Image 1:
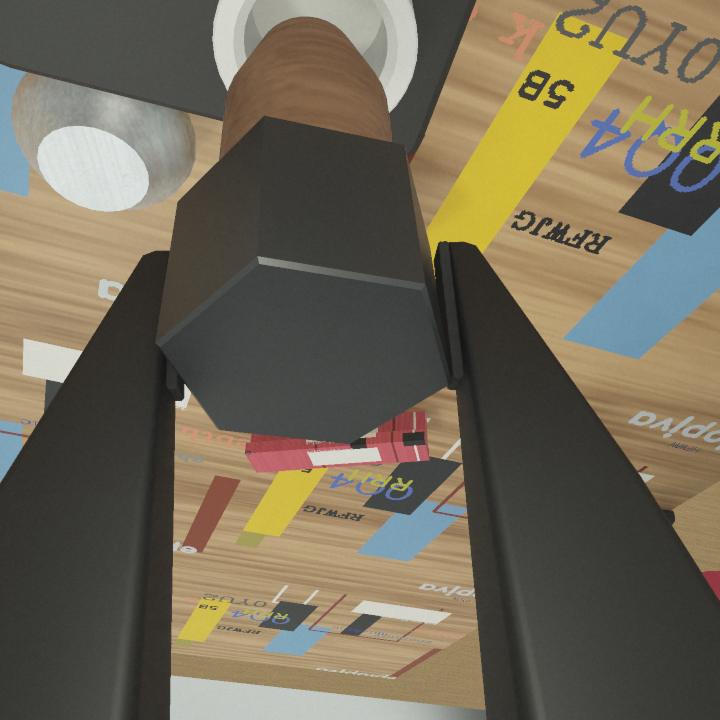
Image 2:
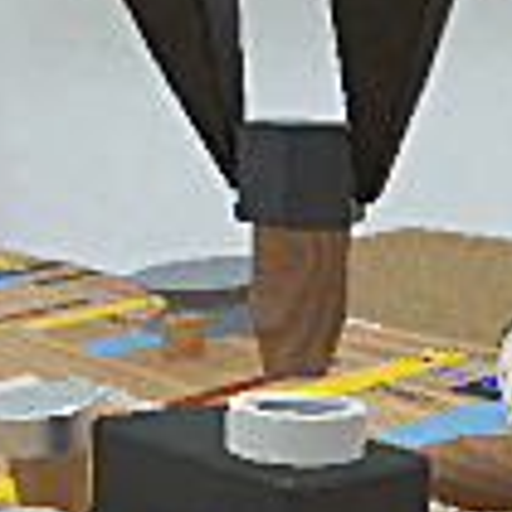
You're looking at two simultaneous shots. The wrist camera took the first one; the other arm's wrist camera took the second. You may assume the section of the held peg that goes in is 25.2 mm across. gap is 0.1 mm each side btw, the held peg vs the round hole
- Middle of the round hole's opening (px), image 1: (315, 50)
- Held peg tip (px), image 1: (306, 66)
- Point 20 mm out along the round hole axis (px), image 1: (313, 104)
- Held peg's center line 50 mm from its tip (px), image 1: (309, 274)
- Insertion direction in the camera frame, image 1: [-0.02, -0.71, 0.71]
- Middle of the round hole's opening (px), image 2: (297, 403)
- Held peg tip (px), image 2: (296, 371)
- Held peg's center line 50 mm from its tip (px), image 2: (302, 181)
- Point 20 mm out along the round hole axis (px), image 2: (301, 327)
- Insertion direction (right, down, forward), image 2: [-0.06, 0.99, 0.14]
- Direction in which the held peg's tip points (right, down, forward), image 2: [-0.05, 0.97, 0.23]
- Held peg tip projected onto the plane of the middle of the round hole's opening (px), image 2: (294, 402)
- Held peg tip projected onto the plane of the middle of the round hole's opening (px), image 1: (307, 45)
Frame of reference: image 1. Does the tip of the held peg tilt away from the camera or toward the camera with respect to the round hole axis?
Toward
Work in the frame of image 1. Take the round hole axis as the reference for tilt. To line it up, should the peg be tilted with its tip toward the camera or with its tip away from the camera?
Tilt it 5.1° with its tip away from the camera.
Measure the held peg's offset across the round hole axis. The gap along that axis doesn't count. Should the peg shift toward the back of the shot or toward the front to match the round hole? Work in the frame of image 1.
Toward the back
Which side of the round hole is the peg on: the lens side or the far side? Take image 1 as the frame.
the lens side
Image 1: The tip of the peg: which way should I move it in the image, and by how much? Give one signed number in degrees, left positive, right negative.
-2.1°
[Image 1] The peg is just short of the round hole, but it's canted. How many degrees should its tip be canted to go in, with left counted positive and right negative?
-2.1°
